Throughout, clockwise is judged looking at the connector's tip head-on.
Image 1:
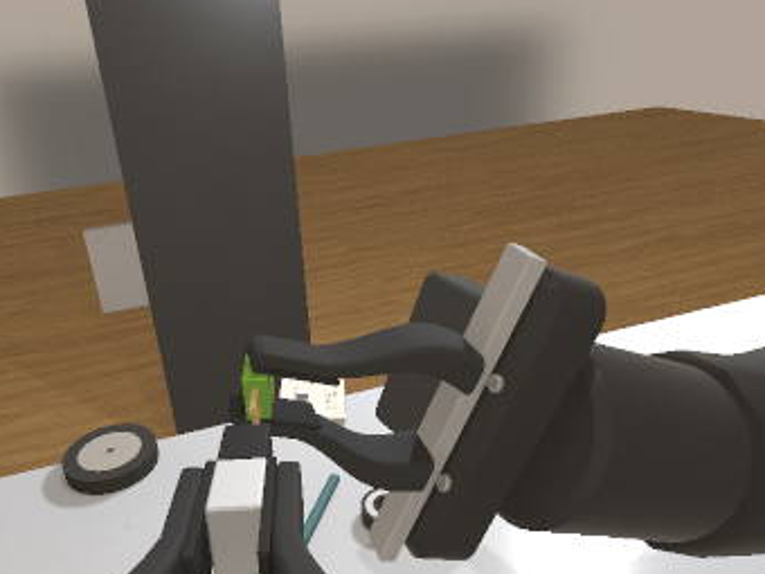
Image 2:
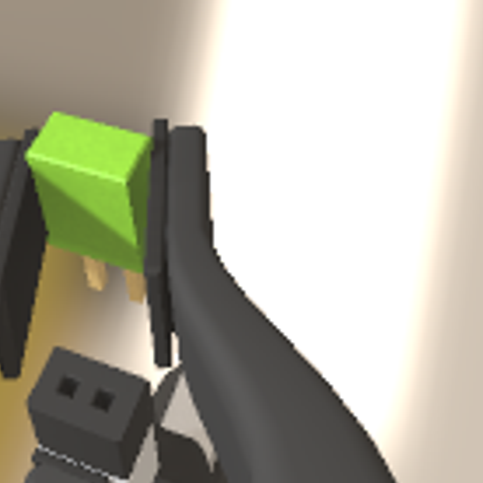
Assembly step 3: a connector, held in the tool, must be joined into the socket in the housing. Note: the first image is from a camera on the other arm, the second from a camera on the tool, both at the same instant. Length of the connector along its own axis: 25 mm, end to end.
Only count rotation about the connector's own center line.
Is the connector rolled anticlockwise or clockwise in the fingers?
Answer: Anticlockwise
